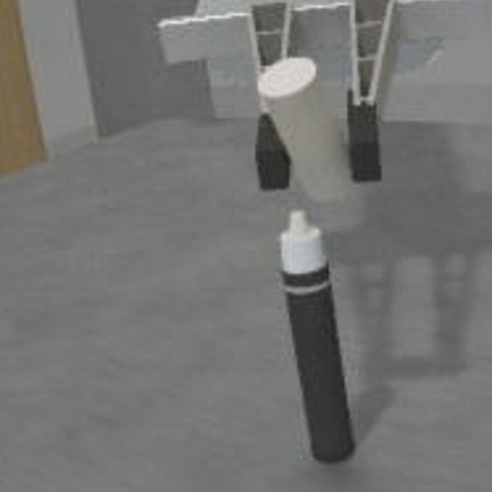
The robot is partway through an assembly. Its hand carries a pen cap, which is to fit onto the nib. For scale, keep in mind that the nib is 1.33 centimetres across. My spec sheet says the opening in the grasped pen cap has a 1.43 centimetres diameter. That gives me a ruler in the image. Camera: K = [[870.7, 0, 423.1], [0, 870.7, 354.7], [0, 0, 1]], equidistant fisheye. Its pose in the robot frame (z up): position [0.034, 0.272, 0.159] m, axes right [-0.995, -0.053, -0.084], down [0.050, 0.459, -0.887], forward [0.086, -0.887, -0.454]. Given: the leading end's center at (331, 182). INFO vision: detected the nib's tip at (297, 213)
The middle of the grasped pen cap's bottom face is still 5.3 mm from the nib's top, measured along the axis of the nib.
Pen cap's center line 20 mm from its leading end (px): (311, 135)
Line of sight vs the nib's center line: 73°
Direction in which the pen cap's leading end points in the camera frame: [0.22, 0.54, 0.81]
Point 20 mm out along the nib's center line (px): (288, 148)
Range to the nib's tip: 26.0 cm
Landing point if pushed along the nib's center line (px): (333, 198)
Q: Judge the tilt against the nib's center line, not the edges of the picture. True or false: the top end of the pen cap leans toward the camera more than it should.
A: True
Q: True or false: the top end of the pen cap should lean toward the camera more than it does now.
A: False
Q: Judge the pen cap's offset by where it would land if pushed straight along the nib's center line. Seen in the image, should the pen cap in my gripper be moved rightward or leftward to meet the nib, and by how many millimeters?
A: Leftward, 11.5 mm
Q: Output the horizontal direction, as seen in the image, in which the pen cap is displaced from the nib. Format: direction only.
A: right
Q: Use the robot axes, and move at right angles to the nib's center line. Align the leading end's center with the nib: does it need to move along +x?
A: Yes
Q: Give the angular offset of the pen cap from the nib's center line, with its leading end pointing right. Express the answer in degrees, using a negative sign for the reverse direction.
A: 12
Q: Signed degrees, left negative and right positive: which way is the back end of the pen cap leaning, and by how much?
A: -12°
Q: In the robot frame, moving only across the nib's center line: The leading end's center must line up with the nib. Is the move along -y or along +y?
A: +y
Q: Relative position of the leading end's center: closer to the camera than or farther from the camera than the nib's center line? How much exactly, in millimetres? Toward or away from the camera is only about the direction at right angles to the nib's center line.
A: Can't tell exactly from this view: somewhere between 0.0 mm and 12.0 mm farther. A closer look or another angle would help.
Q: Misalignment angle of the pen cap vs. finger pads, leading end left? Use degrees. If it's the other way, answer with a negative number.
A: -12
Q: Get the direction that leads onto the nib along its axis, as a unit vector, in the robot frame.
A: [0.00, 0.00, -1.00]
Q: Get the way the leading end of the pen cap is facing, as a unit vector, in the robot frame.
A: [-0.12, -0.49, -0.87]
